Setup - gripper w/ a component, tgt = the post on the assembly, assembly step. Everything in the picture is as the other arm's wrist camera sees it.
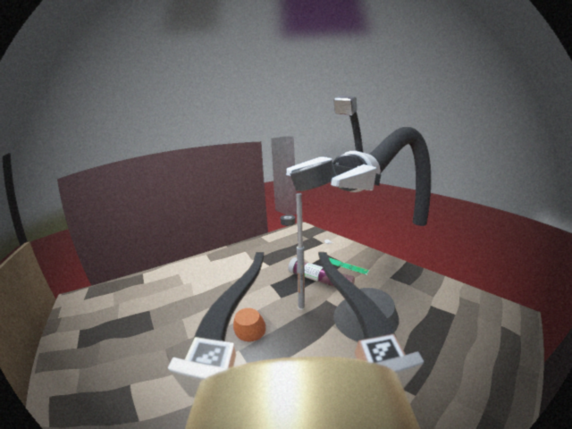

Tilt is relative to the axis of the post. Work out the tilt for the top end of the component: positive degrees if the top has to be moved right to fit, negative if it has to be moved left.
+17°
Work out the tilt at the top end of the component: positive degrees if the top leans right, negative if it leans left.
-17°
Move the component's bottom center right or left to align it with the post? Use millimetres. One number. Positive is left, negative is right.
19.0
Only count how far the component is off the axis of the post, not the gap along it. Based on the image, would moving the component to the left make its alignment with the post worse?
No
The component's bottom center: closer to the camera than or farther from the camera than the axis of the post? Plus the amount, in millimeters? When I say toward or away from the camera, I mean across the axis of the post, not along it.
Unclear from this view: probably between 18.0 mm closer and 3.0 mm farther. A closer look or another angle would help.
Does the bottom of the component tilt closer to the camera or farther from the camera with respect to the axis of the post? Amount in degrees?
closer, 1°
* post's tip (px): (298, 194)
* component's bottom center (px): (316, 183)
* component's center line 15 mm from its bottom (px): (311, 170)
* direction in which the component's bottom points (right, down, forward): [0.34, 0.91, 0.25]
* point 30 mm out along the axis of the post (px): (297, 167)
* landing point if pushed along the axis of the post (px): (316, 196)
